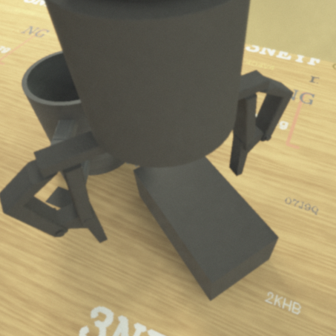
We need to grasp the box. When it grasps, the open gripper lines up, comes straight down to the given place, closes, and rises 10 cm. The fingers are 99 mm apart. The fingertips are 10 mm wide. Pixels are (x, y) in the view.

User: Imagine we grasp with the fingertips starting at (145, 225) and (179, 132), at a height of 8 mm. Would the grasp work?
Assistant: No
